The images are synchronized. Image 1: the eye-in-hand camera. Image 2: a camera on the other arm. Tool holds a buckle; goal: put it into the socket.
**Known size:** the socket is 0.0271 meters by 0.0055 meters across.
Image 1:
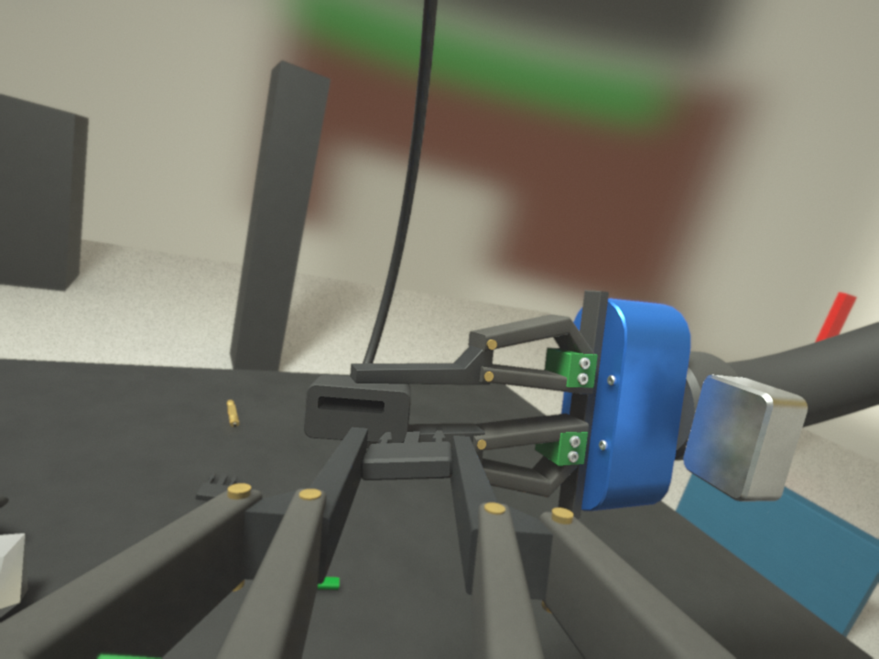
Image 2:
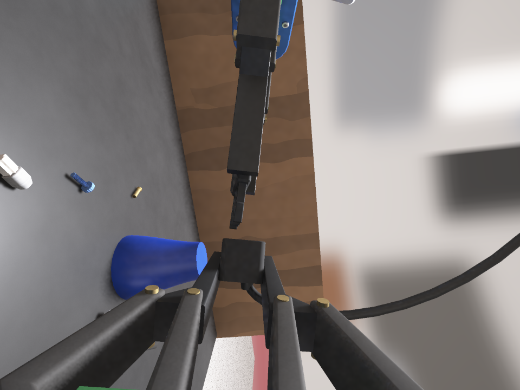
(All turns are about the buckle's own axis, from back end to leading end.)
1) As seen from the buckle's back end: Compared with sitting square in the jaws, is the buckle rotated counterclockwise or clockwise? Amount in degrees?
7.2° counterclockwise

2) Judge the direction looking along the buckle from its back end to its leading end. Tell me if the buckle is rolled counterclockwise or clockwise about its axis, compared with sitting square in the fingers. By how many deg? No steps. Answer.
7.2° counterclockwise
